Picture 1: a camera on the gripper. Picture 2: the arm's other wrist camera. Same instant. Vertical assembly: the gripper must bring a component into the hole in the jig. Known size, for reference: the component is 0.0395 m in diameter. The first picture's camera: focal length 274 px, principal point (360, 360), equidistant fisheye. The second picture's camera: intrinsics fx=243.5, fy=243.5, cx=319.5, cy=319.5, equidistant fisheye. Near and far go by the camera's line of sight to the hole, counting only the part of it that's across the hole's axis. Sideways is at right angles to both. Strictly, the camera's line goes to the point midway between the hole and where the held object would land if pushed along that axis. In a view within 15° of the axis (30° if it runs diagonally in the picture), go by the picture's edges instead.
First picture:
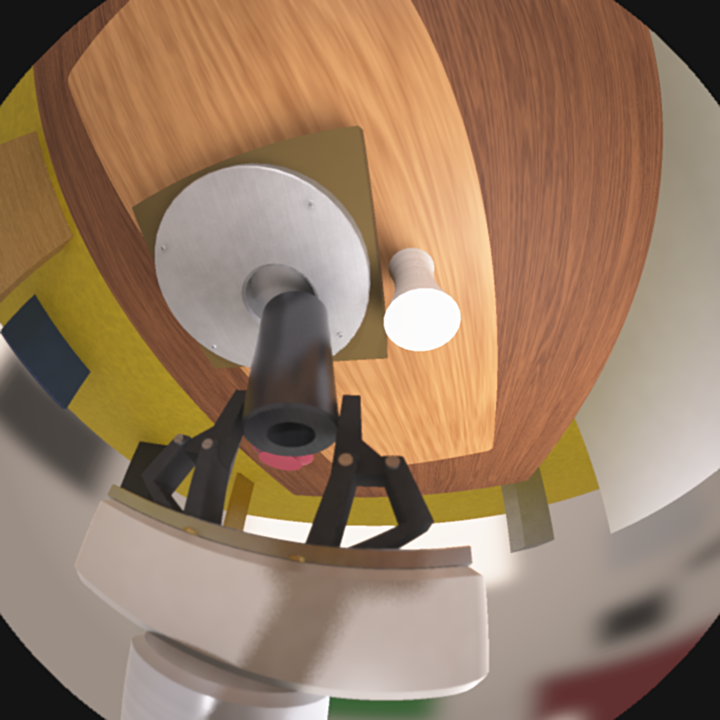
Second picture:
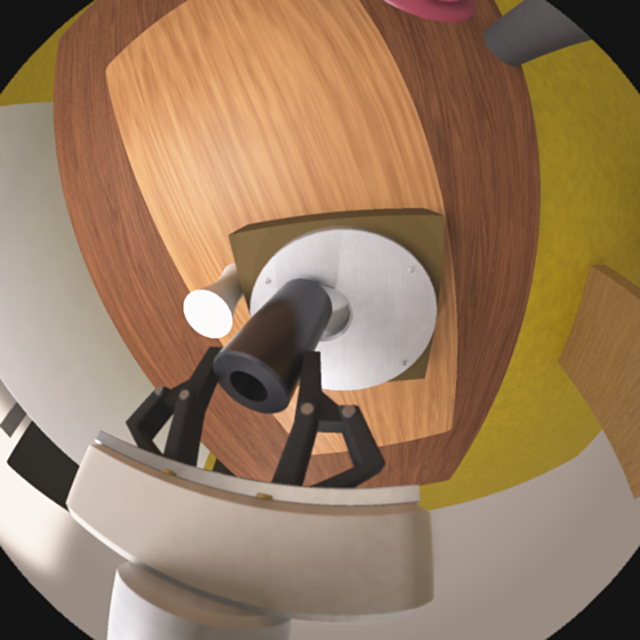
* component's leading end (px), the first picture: (295, 320)
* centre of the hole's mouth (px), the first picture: (278, 300)
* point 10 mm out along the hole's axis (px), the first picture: (273, 310)
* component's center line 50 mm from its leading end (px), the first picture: (291, 385)
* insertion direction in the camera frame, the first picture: [0.06, -0.70, 0.71]
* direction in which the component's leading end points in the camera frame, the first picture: [-0.14, -0.69, 0.71]
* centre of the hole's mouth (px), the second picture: (319, 314)
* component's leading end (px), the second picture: (304, 305)
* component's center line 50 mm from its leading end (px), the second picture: (272, 351)
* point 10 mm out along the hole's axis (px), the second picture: (317, 322)
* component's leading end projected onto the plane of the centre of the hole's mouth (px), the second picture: (305, 301)
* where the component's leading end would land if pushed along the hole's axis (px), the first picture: (297, 314)
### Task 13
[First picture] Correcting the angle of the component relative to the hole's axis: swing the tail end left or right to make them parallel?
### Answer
left
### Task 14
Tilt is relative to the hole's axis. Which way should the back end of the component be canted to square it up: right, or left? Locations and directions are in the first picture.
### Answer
It should be canted left.
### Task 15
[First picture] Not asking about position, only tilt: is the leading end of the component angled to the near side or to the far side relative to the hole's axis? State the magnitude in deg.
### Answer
far side, 6 degrees
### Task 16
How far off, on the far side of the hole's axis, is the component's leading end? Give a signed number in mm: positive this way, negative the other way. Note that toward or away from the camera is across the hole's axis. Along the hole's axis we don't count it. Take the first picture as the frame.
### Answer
4
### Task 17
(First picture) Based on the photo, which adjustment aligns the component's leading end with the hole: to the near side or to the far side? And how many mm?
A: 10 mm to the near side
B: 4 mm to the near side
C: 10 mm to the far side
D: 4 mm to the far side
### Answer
B
